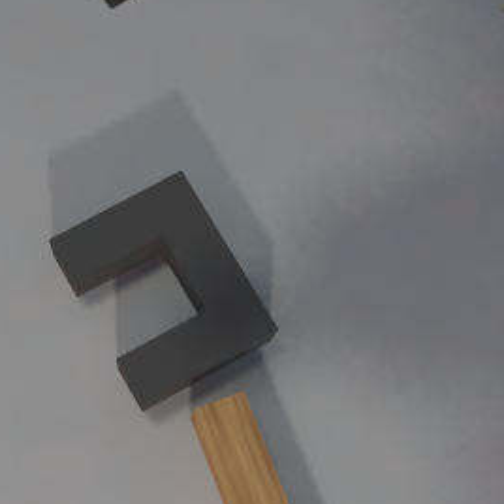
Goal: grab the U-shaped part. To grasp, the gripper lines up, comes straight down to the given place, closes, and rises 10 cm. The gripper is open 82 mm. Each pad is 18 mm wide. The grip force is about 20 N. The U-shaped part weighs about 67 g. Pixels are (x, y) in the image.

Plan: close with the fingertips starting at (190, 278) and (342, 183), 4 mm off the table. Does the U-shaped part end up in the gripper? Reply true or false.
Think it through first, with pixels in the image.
Way in: a finger hits the U-shaped part at (204, 283).
Answer: false
